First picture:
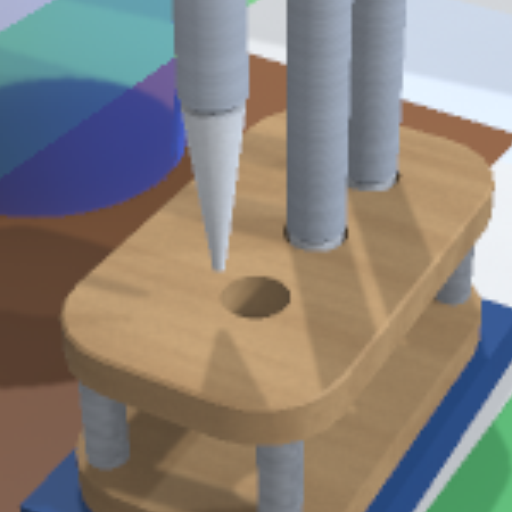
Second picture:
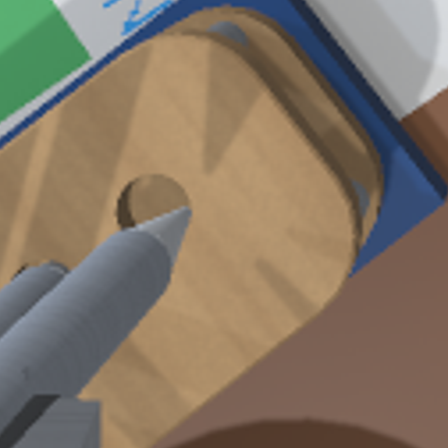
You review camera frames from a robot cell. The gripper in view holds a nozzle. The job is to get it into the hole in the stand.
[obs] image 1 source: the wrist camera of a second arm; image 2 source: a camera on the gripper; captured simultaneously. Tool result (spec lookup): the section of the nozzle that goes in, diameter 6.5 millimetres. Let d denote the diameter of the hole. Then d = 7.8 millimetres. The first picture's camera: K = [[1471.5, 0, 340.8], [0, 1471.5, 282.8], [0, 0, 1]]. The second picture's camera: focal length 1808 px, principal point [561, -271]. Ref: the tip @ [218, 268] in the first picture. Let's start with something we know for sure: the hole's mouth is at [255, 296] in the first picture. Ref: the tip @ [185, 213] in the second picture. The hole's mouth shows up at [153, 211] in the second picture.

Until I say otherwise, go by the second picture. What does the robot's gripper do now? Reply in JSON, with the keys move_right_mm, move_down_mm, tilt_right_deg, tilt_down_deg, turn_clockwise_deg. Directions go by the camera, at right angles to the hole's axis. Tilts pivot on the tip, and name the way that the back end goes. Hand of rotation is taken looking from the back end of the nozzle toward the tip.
{"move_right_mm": -4.7, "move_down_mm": 1.3, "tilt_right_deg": 0, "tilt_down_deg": 0, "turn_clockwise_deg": 0}
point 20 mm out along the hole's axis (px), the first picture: [253, 142]
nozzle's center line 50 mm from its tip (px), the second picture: [32, 374]
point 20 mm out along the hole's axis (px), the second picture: [101, 262]
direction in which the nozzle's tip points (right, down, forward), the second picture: [0.01, 0.03, 1.00]
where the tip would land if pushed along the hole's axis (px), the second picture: [198, 199]
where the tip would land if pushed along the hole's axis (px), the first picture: [220, 313]
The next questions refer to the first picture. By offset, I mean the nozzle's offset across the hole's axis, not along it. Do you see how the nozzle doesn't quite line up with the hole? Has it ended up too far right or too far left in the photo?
It's ended up too far left.
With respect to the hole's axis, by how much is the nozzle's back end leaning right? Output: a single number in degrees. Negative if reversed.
0
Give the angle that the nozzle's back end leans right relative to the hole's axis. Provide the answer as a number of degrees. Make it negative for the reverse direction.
0
